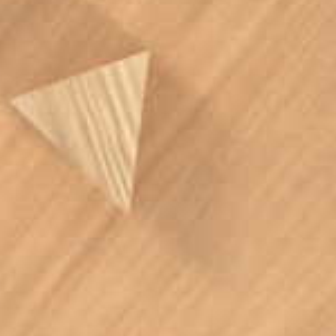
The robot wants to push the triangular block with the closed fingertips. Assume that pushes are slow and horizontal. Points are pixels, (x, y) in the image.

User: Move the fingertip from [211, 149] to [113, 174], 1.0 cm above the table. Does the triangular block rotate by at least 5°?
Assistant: Yes.
